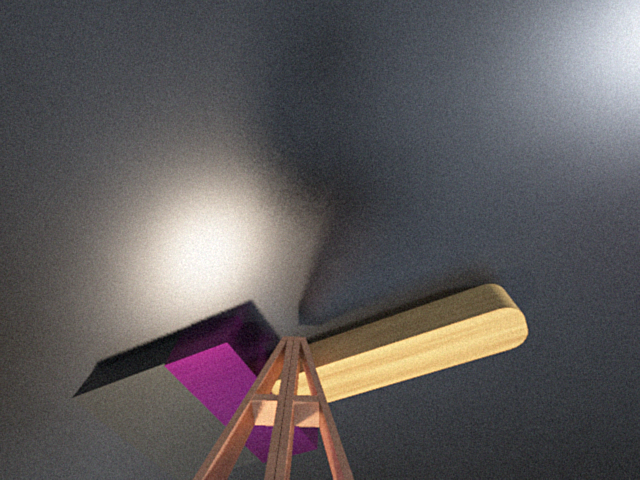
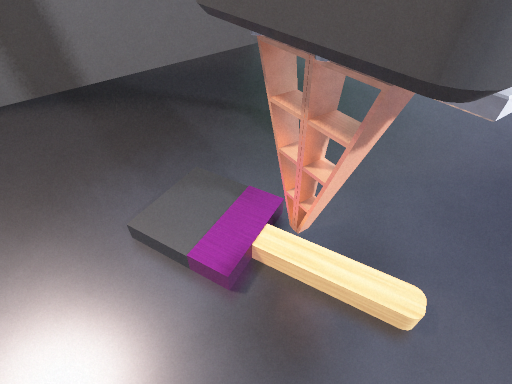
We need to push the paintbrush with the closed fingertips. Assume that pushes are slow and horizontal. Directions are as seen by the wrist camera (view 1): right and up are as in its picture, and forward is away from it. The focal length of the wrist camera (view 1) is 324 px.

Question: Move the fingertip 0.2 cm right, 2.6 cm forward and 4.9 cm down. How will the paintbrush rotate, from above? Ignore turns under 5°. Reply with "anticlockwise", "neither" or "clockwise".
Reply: clockwise
